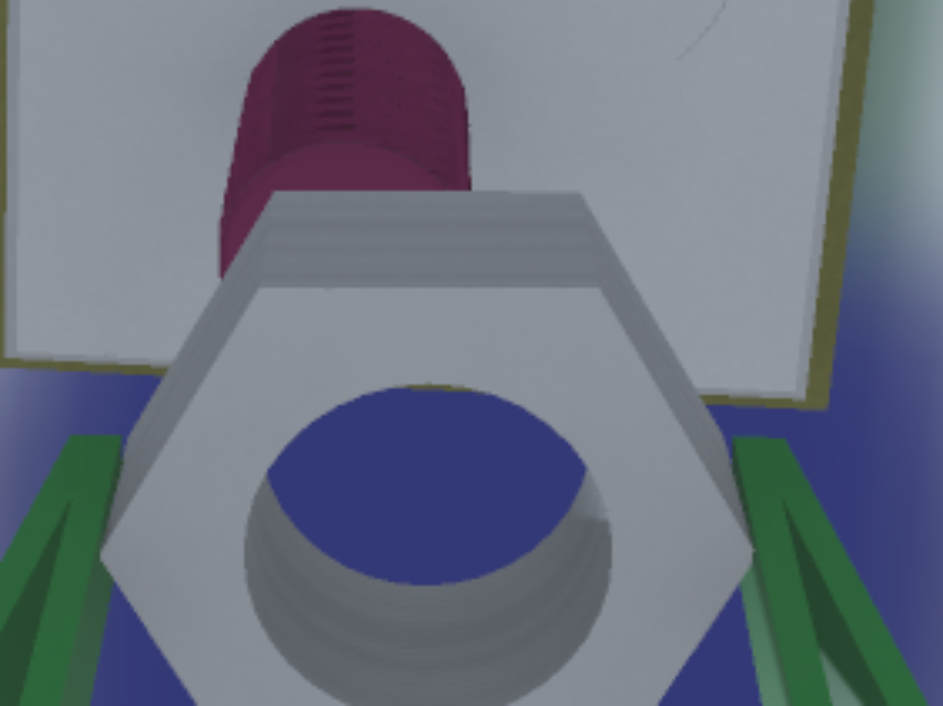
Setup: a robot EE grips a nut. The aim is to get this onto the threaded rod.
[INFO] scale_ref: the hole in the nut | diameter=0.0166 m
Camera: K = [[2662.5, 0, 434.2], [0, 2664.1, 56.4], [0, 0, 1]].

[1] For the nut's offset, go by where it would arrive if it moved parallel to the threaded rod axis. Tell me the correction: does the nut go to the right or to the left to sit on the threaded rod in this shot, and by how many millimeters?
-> To the left, 4.7 millimeters
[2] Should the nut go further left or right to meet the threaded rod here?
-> left
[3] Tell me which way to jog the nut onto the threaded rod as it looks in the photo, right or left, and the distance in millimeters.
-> Left, 4.7 millimeters
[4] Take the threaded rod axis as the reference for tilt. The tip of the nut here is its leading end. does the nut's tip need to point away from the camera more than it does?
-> no
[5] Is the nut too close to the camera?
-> Yes.
